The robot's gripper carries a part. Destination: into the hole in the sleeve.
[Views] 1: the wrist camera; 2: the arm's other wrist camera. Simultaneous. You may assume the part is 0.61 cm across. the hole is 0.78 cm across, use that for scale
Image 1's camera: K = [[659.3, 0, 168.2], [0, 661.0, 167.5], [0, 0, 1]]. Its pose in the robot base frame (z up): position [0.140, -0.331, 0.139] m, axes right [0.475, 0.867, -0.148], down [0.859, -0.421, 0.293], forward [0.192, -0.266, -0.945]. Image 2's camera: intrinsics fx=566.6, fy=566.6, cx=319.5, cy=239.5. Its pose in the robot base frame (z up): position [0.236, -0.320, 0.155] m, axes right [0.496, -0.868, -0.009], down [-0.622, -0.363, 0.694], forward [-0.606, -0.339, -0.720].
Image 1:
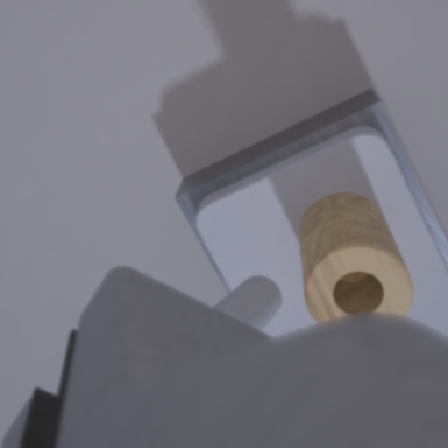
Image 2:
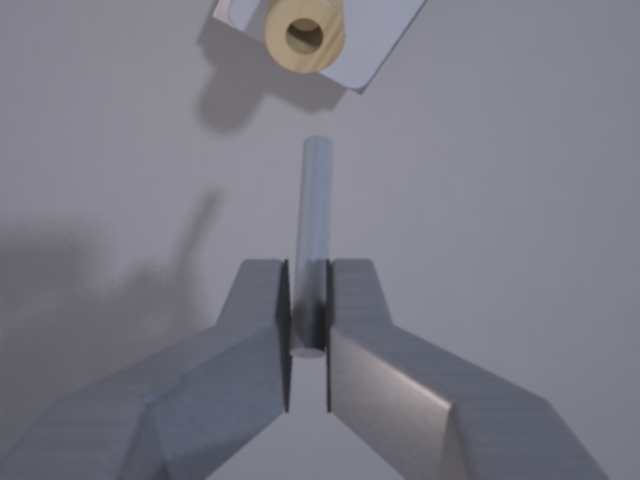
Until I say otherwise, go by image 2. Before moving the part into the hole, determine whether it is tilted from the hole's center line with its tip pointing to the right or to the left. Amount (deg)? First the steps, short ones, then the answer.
Tip at (318, 144)
30 mm back along its center line: (311, 279)
If it were straight, that would be at (316, 247)
The difference has a component of 3.1 px to the left
At about 5.77 px/mm, that's 3.1 / 5.77 = 0.5 mm
Its back end leans asin(0.5 / 30) = 1° that way, so its tip points to the right
Answer: Right, 1°
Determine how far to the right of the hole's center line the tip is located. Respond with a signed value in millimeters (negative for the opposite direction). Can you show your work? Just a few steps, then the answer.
Tip at (318, 144), hole at (304, 36)
Gap along the axis ≈ 14.6 mm
Pushed straight in, it lands at (319, 106)
Its miss has a component of 17.5 px to the right
Scale that way ≈ 4.69 px/mm
Offset = 17.5 / 4.69 = 3.7 mm
Answer: 3.7
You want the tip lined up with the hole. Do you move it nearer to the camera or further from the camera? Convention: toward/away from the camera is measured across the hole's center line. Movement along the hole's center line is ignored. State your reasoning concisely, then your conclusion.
Image 2: tip at (318, 144), hole at (304, 36)
Image 1: tip at (259, 297), hole at (358, 293)
Let g be the gap along the axis, d the offset away from image 2's camera, and s the offset to the right in image 2
s ≈ 3.7 mm
In image 2 it looks 20.4 mm out along the axis: 0.41 g + 0.91 d - 0.03 s = 20.4
In image 1 it looks -2.1 mm out along the axis: 0.47 g - 0.69 d + 0.54 s = -2.1
Solving: g = 14.7 mm, d = 15.9 mm
Answer: Nearer
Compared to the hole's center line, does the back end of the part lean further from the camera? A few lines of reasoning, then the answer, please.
If it were straight, the part would be seen about 34° from end-on
It's seen about 53° from end-on
Its back end leans 53 - 34 = 19° further from the camera, so its tip points nearer to the camera
Answer: Yes
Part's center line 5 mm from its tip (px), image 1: (249, 307)
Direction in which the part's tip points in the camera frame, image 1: [0.39, -0.08, 0.92]
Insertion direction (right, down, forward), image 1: [0.15, -0.29, 0.94]
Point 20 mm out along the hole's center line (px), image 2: (301, 85)
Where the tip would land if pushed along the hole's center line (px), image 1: (261, 253)
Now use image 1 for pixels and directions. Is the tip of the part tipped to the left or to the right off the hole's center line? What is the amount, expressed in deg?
Right, 13°
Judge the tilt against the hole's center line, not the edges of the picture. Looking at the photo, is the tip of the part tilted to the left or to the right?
To the right.
